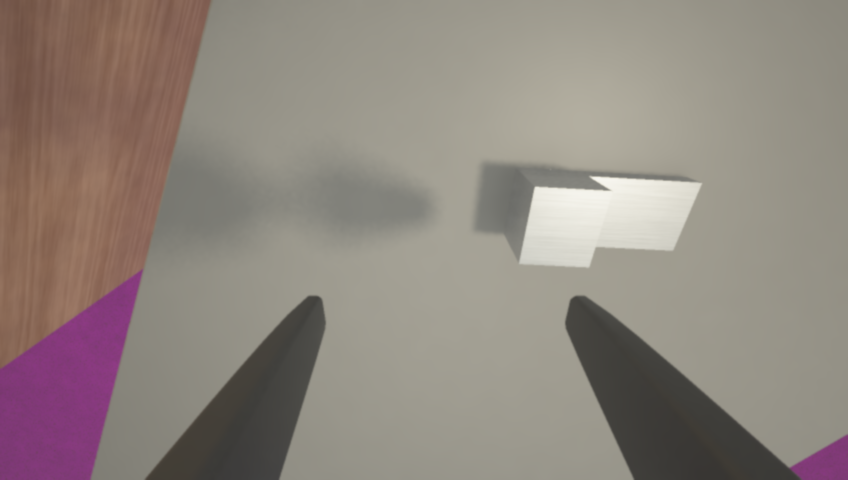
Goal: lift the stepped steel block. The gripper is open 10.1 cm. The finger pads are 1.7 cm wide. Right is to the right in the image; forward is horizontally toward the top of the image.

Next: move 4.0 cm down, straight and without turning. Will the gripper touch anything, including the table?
No.

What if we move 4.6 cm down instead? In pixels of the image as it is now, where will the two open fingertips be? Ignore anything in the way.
[346, 257] and [534, 257]

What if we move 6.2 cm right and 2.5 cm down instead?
[465, 278] and [674, 278]

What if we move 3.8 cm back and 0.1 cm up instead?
[334, 378] and [553, 377]

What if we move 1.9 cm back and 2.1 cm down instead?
[340, 314] and [544, 314]

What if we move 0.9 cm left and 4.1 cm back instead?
[317, 381] and [533, 380]

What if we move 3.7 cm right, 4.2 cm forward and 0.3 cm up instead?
[411, 220] and [696, 220]

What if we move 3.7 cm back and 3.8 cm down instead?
[350, 322] and [529, 321]

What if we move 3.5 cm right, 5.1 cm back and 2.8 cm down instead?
[411, 353] and [593, 353]
